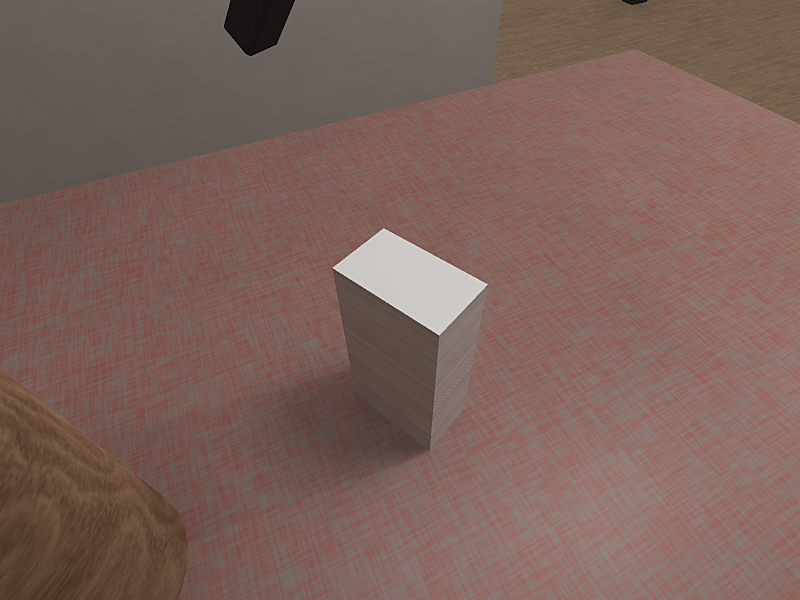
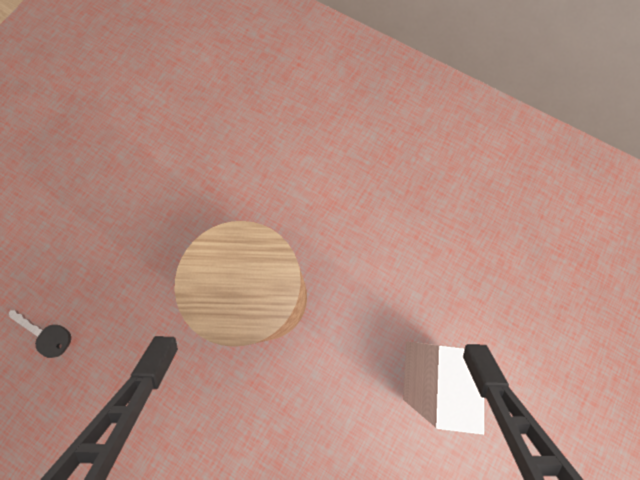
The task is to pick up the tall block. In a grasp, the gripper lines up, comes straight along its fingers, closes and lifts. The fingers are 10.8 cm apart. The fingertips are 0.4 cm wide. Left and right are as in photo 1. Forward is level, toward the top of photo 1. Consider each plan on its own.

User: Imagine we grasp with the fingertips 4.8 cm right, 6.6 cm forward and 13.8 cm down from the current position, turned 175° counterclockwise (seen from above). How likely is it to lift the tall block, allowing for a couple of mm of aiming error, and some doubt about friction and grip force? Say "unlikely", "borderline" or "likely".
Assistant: borderline

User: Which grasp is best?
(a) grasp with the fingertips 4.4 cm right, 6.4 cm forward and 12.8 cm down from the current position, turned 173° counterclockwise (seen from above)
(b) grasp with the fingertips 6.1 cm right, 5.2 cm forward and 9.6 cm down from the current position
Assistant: (b)

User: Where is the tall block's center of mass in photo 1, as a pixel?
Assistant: [408, 349]

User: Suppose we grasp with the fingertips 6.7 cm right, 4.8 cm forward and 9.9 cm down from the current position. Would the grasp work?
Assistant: Yes

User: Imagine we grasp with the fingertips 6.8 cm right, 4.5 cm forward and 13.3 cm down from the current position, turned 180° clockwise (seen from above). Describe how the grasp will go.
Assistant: It's held firmly, and lifts cleanly.

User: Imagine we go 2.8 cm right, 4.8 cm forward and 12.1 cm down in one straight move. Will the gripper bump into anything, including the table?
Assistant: Yes.

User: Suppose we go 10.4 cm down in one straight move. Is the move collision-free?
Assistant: No.

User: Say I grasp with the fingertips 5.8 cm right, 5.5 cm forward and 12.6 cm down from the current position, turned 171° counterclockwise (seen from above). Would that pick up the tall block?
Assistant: Yes

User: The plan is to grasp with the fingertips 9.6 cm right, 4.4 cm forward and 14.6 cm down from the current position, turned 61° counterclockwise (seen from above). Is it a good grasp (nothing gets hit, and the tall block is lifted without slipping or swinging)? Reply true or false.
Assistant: false

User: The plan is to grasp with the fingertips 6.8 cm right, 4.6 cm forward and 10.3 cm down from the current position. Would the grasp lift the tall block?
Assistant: Yes.

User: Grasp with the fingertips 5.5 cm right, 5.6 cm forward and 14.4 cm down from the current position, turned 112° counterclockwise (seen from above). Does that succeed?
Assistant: No.

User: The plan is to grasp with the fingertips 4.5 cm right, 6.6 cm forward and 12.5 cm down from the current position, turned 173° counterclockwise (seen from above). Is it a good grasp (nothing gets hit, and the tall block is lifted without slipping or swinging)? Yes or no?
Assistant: No

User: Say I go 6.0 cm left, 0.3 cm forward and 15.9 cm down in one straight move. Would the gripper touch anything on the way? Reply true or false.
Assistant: true

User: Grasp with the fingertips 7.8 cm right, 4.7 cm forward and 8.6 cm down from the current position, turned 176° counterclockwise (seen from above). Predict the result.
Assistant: It's held firmly, and lifts cleanly.
